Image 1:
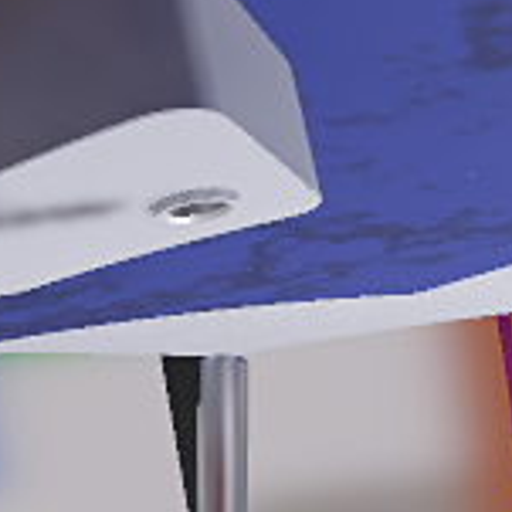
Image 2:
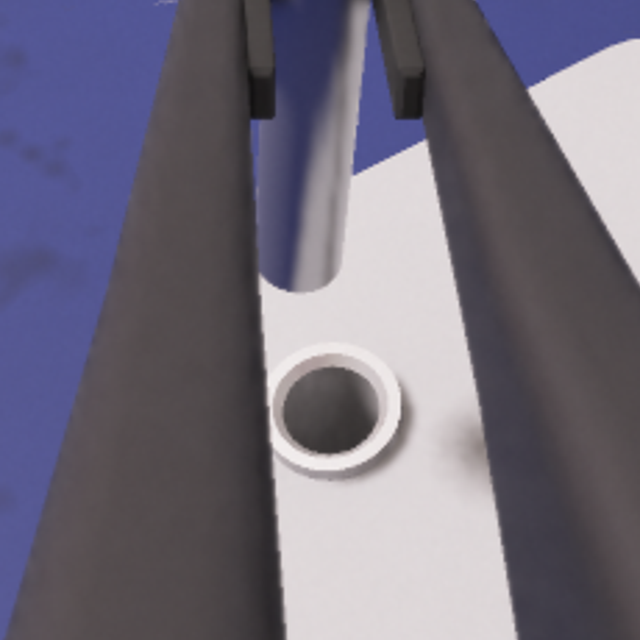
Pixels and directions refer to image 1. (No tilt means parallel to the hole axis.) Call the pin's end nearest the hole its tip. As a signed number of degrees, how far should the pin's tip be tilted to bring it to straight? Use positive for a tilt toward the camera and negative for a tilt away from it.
+1.6°
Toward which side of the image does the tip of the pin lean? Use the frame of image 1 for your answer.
Right
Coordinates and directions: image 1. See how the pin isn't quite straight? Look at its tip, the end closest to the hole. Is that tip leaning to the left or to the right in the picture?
Right
